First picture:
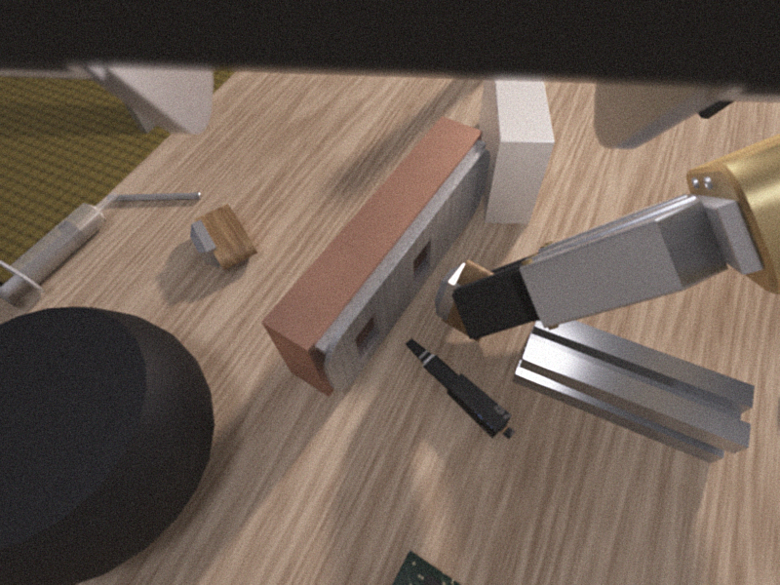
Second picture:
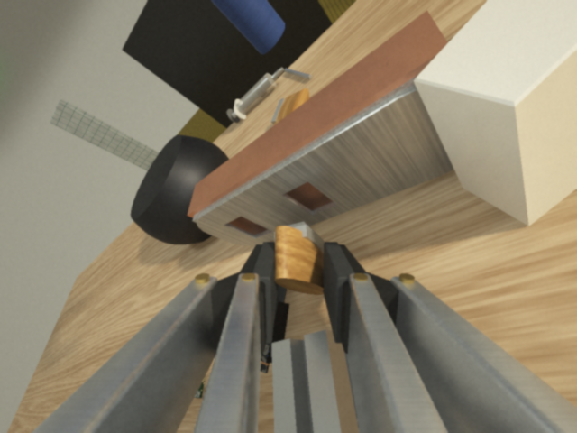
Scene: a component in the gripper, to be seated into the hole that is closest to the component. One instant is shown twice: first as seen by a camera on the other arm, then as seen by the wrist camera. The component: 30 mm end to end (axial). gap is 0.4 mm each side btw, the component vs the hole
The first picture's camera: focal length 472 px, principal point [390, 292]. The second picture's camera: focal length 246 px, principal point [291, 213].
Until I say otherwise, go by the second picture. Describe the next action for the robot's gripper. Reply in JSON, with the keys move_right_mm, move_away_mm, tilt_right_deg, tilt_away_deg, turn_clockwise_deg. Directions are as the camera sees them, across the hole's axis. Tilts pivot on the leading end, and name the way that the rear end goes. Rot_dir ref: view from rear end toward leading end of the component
{"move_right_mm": 5.3, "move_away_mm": -3.6, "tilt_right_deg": -2, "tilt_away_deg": -4, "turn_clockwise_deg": -14}
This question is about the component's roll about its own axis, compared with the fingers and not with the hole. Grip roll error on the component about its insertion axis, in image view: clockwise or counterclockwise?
counterclockwise
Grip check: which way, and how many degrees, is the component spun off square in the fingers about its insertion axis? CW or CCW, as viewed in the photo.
CCW 27°
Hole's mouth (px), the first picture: [422, 264]
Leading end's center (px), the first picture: [442, 285]
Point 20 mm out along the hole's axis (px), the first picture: [454, 280]
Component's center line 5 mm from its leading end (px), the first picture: [450, 289]
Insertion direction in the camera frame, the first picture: [-0.84, -0.44, 0.32]
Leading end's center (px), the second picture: [301, 229]
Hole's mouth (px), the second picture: [310, 200]
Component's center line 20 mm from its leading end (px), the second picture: [302, 266]
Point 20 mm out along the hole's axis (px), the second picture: [311, 232]
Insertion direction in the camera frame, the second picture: [0.01, -0.85, 0.52]
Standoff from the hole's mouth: 16.1 mm
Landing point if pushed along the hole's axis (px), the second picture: [301, 203]
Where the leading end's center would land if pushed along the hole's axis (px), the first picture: [416, 272]
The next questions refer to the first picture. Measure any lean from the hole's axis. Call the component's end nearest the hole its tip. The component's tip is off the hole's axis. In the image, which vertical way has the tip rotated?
Up
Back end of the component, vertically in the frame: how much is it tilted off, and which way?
3°, down
